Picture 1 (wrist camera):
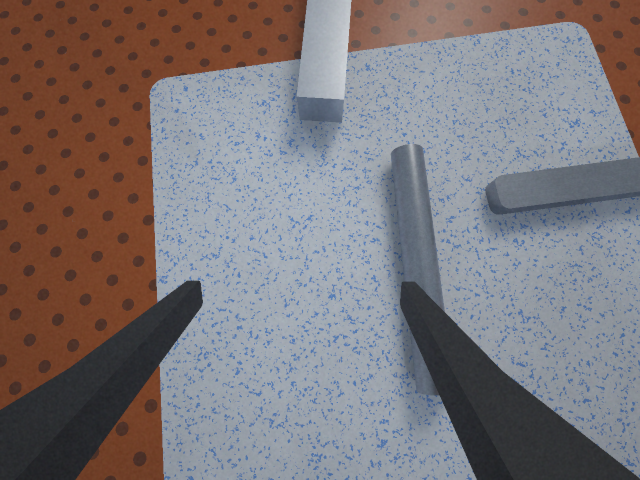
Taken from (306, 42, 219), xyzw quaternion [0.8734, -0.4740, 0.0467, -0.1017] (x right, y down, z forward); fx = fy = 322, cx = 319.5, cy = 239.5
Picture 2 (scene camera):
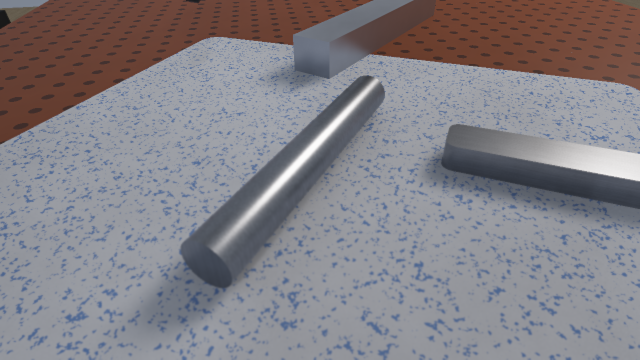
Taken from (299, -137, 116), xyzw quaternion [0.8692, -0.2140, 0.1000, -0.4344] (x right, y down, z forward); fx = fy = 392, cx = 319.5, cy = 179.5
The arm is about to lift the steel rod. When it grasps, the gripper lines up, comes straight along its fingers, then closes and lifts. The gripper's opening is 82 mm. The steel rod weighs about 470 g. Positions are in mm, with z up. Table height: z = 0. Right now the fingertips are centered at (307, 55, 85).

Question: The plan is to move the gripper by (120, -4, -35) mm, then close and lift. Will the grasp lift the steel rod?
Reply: No

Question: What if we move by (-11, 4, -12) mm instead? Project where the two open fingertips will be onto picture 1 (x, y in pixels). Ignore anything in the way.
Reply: (190, 310) and (374, 311)
